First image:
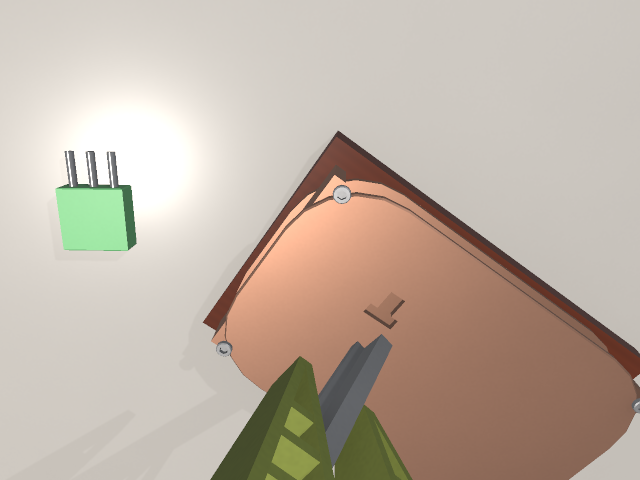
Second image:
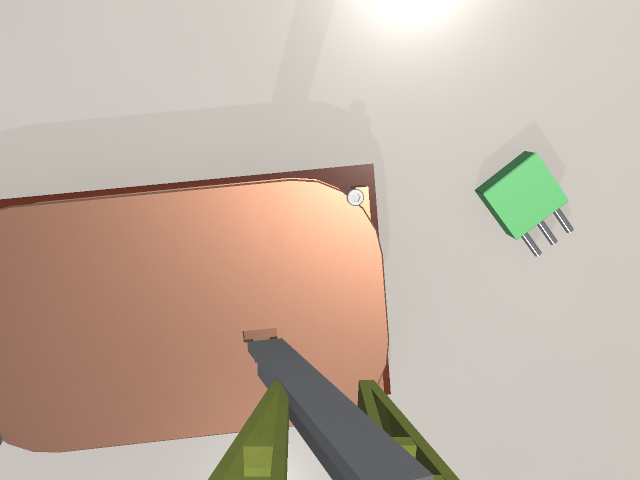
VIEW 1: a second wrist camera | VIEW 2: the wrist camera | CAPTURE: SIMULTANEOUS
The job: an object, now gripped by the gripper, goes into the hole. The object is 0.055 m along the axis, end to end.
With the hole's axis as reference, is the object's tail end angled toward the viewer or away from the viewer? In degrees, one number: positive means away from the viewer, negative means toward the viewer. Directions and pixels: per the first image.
-11
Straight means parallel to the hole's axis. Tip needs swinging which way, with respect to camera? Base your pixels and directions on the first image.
Toward the camera.
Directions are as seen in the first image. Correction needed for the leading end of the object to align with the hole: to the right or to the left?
right
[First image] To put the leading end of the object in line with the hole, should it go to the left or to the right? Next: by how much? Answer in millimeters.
right, 3.8 mm
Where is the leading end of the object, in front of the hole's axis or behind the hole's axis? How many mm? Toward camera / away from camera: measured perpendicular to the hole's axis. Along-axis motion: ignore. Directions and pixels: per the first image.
behind, 0.7 mm
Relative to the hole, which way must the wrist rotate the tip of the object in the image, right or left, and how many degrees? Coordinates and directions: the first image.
Left, 16 degrees
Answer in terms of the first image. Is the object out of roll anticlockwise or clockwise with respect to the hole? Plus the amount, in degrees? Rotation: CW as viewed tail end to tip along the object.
clockwise, 6 degrees
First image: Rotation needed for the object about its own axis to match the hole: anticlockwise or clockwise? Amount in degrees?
anticlockwise, 6 degrees
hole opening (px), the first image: (387, 308)
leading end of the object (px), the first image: (375, 349)
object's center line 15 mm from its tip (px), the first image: (354, 385)
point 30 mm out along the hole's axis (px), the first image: (400, 395)
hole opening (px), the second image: (261, 345)
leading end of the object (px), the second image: (265, 357)
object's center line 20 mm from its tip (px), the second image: (294, 391)
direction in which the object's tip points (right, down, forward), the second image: [-0.35, -0.06, 0.93]
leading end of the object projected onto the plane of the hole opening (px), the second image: (269, 332)
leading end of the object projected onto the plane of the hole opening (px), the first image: (371, 312)
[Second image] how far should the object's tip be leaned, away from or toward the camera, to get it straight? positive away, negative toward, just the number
-9°
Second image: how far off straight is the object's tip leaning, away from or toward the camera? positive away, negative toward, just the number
+9°
